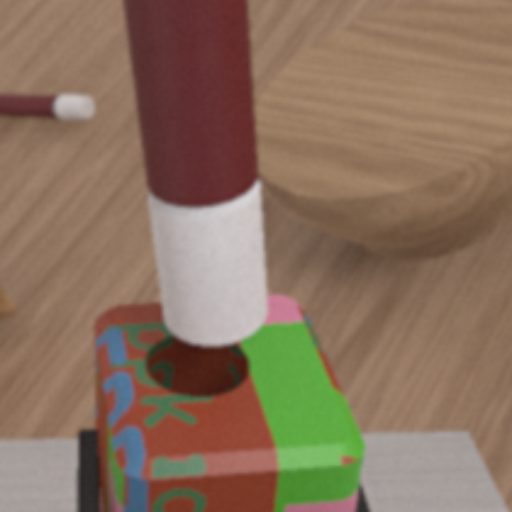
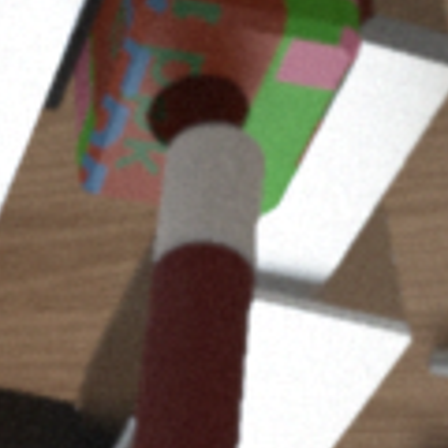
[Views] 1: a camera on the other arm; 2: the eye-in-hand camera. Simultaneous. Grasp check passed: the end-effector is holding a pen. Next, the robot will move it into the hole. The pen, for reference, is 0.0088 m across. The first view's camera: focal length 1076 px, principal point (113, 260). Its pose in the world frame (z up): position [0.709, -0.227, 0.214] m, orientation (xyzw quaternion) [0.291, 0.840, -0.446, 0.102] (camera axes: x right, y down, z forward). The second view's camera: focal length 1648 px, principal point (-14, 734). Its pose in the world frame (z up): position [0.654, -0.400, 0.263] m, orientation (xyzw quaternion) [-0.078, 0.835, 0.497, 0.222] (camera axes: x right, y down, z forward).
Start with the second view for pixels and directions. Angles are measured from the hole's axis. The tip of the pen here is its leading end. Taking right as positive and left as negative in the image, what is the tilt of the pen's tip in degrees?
7.6°
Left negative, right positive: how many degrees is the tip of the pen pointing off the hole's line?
7.6°
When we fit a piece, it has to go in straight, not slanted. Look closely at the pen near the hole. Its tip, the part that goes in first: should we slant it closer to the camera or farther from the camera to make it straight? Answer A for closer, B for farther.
A
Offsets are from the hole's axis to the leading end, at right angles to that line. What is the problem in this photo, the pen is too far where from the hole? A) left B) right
B
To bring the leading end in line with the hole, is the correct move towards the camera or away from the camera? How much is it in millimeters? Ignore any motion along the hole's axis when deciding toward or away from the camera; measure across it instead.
Towards, 0.6 mm
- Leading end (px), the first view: (216, 321)
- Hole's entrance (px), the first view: (197, 363)
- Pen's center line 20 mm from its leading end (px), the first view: (196, 113)
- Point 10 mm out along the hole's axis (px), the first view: (202, 268)
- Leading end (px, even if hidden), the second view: (216, 154)
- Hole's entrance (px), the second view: (197, 114)
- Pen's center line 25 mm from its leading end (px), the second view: (193, 376)
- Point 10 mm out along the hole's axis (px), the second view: (204, 198)
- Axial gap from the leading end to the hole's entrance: 4.5 mm
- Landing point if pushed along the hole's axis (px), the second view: (213, 117)
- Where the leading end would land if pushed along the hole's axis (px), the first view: (213, 362)
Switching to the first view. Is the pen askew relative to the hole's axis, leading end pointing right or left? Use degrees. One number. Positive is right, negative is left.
7.2
